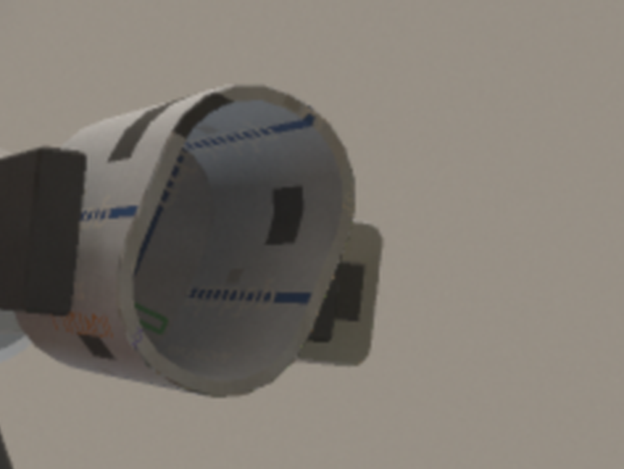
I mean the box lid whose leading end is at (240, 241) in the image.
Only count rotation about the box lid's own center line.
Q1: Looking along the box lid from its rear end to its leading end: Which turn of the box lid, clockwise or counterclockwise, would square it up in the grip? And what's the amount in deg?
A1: 18° clockwise

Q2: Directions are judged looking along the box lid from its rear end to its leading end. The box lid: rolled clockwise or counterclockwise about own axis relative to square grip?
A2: counterclockwise

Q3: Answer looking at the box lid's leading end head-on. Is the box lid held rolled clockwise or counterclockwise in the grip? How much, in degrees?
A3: 18° clockwise
